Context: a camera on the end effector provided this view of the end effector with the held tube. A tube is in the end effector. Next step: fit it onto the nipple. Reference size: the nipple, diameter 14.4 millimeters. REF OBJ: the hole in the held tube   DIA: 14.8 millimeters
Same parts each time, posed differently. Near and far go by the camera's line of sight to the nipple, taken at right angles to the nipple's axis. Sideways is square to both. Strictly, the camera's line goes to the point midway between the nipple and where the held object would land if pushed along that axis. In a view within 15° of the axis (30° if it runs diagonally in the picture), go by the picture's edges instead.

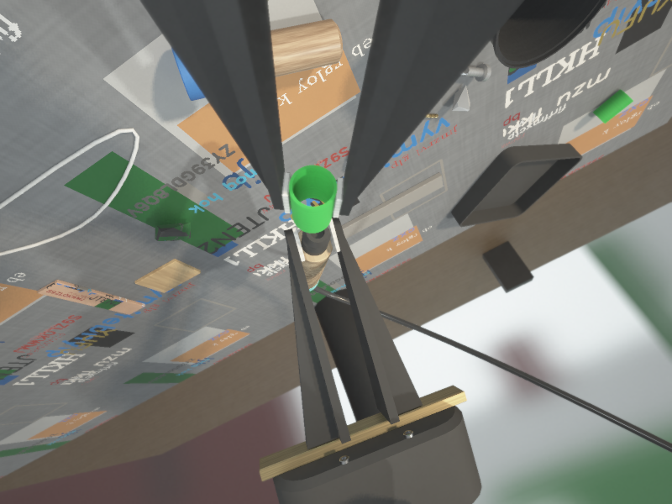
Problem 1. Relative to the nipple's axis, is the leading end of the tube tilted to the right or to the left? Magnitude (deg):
right, 3°
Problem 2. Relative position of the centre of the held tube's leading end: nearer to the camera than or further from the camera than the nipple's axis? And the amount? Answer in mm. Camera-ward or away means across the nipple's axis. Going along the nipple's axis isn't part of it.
nearer, 1.6 mm
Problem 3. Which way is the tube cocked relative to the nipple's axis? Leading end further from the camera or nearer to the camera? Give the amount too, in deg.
further, 2°
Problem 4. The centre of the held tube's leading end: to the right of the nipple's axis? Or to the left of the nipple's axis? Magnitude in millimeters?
left, 4.1 mm
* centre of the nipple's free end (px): (317, 231)
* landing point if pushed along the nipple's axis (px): (308, 232)

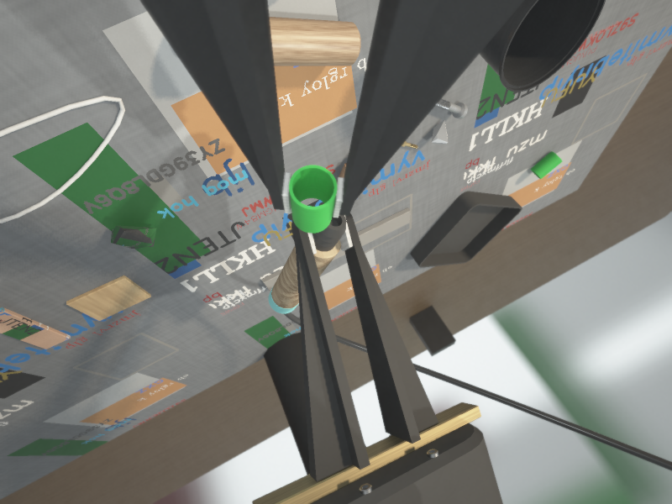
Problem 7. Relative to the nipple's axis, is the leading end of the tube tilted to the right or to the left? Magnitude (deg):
right, 8°
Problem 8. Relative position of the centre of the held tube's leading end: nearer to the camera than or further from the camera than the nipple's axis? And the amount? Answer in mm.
nearer, 7.8 mm
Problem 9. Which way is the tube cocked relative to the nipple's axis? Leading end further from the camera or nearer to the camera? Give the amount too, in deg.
further, 18°
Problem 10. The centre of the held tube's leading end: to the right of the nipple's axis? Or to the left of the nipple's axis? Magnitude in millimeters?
left, 9.7 mm
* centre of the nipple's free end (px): (334, 219)
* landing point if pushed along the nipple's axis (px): (308, 220)

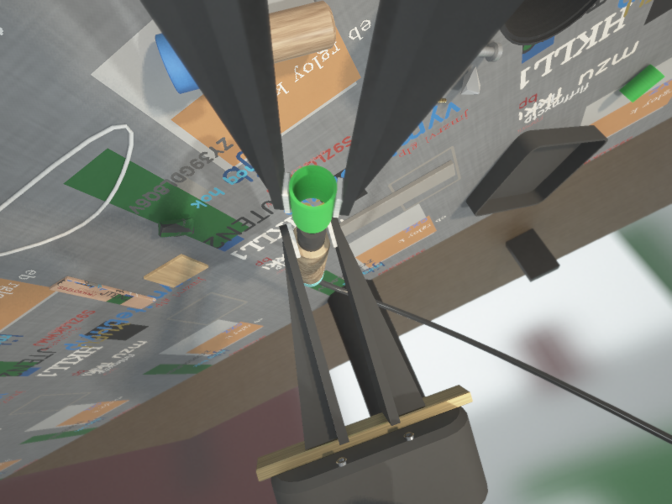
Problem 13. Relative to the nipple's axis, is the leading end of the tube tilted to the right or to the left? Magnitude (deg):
0°
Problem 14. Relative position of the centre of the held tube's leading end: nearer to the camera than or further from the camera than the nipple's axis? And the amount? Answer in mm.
0.0 mm
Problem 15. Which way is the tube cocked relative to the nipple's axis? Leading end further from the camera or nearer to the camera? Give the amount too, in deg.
0°
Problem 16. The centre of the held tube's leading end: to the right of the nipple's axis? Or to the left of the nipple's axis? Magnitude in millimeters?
0.0 mm
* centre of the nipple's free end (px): (311, 227)
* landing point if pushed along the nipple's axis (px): (311, 227)

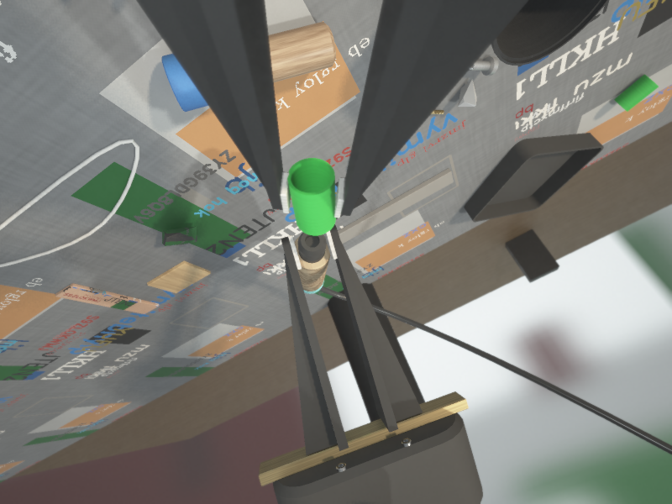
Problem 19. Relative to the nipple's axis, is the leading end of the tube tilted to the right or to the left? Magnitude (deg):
right, 6°
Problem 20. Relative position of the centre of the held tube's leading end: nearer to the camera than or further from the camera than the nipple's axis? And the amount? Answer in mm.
further, 2.4 mm
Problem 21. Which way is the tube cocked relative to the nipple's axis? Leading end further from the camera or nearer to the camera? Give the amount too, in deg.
nearer, 13°
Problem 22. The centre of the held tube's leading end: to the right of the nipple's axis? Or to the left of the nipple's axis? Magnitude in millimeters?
right, 1.0 mm
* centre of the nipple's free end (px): (312, 240)
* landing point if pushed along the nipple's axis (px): (314, 235)

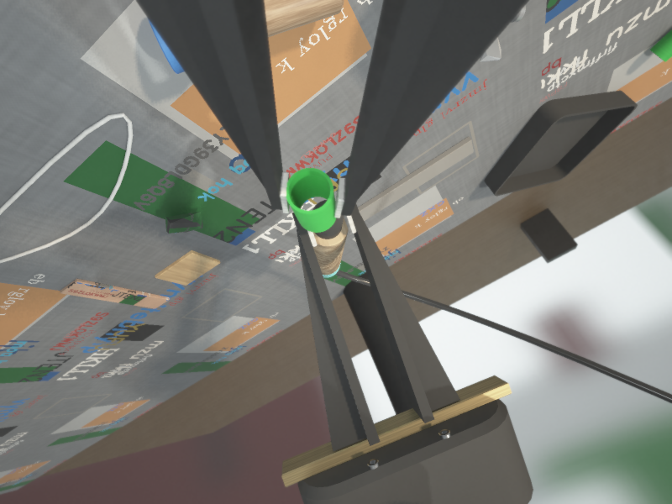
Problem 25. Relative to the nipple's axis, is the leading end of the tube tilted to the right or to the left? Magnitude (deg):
right, 5°
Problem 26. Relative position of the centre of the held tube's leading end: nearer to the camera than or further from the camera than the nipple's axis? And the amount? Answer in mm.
nearer, 1.2 mm
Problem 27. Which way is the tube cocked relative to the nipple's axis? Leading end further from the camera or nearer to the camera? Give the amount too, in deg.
further, 2°
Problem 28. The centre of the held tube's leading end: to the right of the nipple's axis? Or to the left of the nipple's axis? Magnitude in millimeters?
left, 4.6 mm
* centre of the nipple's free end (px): (327, 211)
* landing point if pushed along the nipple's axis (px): (317, 214)

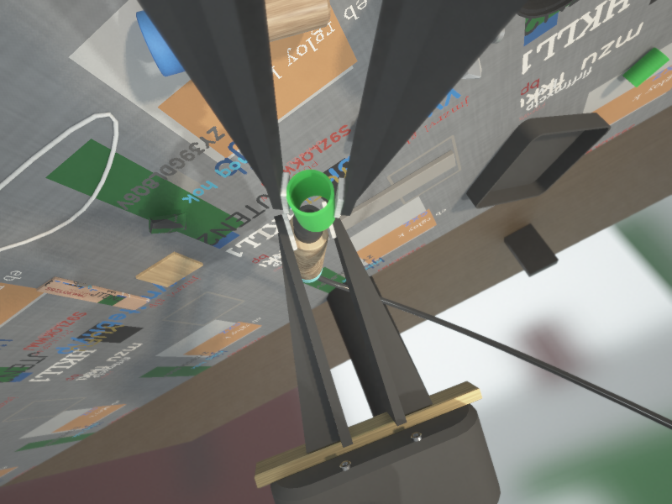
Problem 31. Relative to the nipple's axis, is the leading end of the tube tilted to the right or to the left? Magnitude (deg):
right, 6°
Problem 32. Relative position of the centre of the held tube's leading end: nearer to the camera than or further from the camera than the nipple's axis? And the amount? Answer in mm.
nearer, 0.4 mm
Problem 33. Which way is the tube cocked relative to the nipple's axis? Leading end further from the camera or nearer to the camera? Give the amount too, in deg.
further, 6°
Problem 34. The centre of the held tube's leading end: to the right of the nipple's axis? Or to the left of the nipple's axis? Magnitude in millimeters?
right, 3.3 mm
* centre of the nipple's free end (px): (308, 216)
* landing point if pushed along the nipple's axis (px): (315, 217)

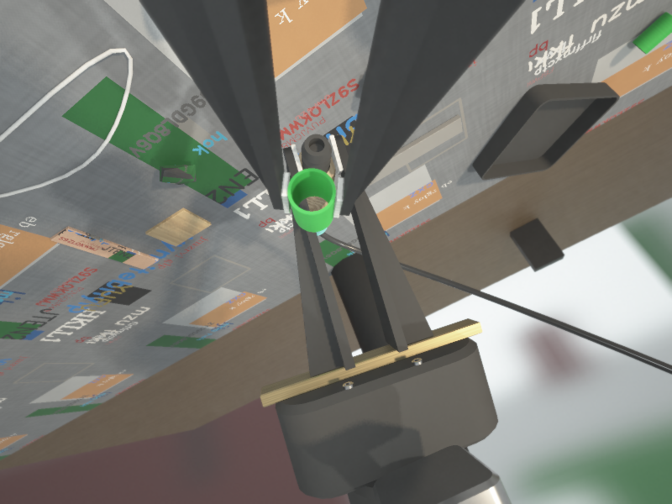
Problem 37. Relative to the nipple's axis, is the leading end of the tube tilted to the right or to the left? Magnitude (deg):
right, 2°
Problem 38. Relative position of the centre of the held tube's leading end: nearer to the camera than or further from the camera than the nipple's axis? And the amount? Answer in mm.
nearer, 33.8 mm
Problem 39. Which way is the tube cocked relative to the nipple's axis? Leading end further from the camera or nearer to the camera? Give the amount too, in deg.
further, 4°
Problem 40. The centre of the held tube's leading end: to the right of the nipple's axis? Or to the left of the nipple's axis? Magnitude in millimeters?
left, 0.2 mm
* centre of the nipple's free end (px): (316, 145)
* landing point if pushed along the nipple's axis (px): (313, 214)

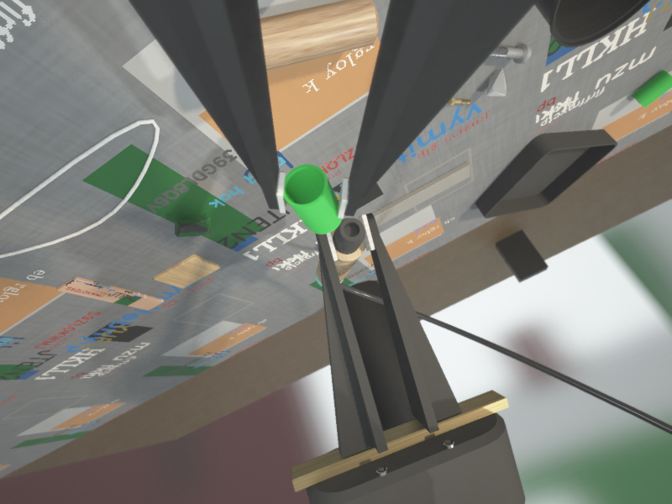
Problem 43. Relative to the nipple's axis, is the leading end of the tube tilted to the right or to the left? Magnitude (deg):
right, 18°
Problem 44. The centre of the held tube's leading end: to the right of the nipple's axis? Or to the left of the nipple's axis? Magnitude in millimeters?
left, 14.0 mm
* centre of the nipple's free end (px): (352, 229)
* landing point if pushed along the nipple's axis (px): (321, 224)
